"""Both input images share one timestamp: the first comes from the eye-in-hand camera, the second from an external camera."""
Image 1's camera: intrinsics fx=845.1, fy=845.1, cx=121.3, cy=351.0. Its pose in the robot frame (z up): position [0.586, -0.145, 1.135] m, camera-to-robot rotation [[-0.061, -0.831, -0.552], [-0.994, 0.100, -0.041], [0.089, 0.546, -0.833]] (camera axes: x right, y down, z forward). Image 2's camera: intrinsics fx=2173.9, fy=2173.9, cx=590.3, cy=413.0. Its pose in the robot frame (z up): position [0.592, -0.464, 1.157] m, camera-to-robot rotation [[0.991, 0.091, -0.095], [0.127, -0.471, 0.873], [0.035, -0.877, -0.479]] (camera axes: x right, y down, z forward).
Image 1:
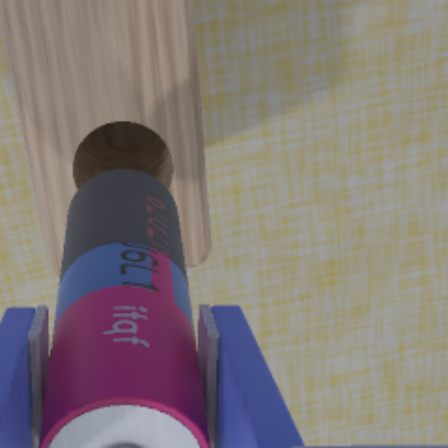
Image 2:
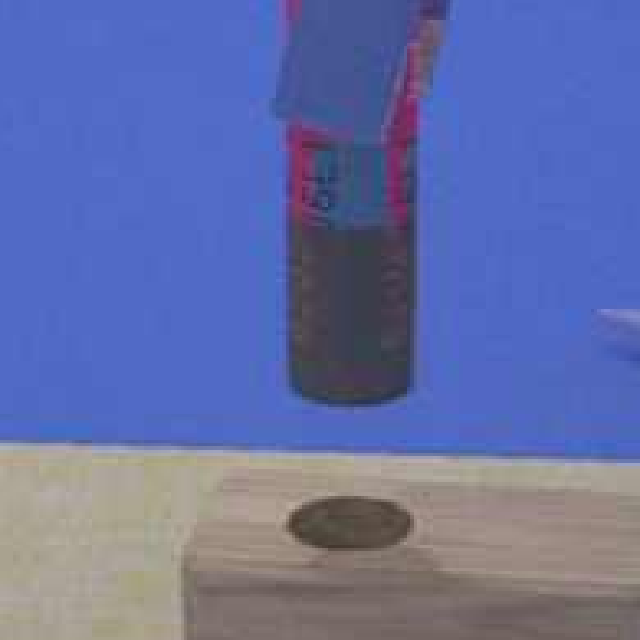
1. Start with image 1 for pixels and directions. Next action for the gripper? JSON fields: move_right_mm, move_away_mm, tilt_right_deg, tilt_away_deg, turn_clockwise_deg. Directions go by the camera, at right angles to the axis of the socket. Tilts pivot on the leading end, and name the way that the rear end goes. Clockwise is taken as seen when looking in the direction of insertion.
{"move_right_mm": 0.0, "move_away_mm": 0.2, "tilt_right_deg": 0, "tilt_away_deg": 1, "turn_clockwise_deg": 0}
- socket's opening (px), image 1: (122, 170)
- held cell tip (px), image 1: (123, 221)
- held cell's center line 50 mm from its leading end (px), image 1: (123, 372)
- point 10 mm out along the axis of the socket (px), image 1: (123, 189)
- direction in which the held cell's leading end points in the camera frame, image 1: [0.00, -0.55, 0.83]
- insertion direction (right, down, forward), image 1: [0.00, -0.56, 0.83]
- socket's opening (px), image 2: (350, 522)
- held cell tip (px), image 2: (350, 383)
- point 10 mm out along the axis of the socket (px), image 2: (349, 469)
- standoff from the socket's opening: 26 mm
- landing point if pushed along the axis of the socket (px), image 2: (351, 523)
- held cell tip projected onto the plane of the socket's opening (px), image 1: (122, 169)
